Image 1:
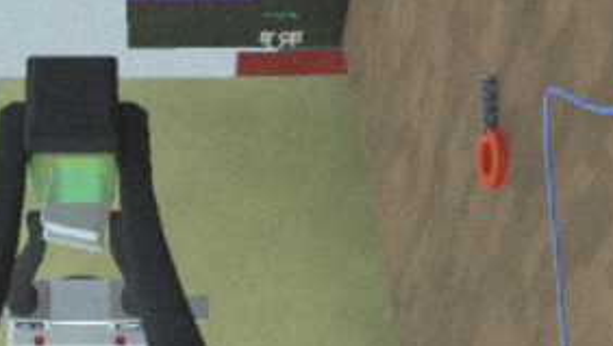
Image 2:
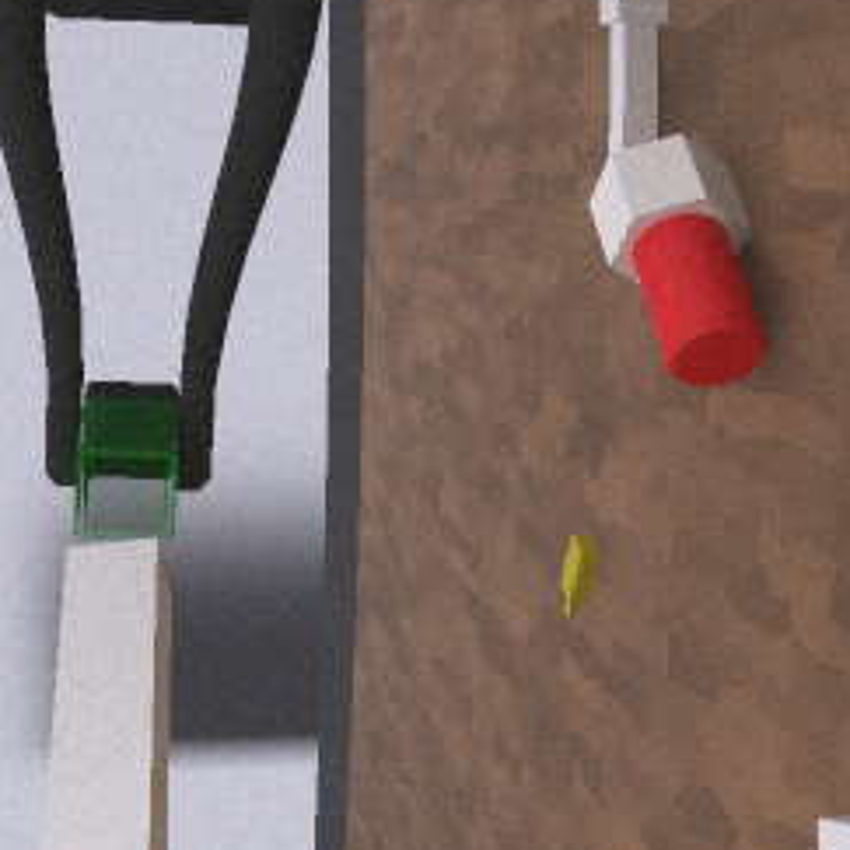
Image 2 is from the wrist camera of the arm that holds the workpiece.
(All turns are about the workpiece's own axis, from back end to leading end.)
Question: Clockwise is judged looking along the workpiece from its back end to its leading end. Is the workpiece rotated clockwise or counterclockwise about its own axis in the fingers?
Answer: Counterclockwise
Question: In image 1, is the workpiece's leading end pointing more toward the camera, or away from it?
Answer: Toward
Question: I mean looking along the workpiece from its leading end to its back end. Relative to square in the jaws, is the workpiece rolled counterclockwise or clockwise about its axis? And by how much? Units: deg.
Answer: Clockwise, 11.7 degrees
